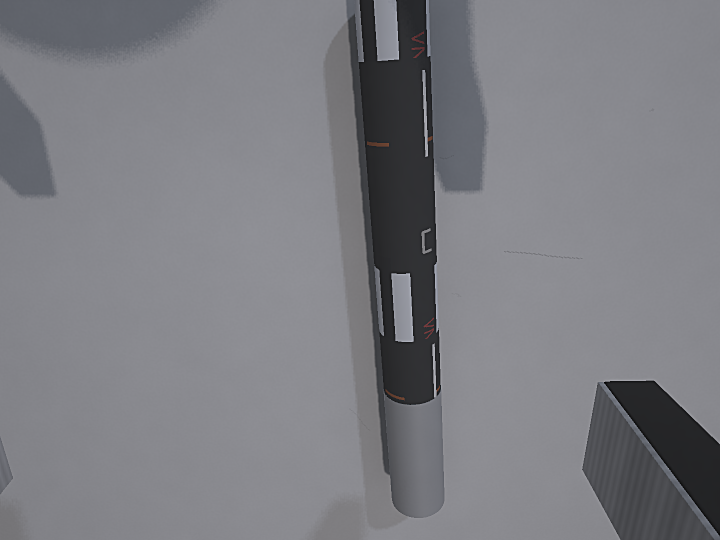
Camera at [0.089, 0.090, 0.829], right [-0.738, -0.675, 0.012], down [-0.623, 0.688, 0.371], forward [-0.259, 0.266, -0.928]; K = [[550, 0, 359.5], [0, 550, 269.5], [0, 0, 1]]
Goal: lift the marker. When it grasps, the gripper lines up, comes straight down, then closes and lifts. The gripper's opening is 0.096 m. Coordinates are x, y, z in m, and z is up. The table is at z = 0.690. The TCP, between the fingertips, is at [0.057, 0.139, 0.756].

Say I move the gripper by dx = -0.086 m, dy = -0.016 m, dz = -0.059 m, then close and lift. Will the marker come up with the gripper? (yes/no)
no

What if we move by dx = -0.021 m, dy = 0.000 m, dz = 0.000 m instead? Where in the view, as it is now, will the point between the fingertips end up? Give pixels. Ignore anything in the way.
[389, 497]

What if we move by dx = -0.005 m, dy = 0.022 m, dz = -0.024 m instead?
[260, 435]

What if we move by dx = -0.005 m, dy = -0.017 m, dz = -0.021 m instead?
[381, 319]

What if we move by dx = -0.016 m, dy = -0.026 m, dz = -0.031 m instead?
[446, 301]
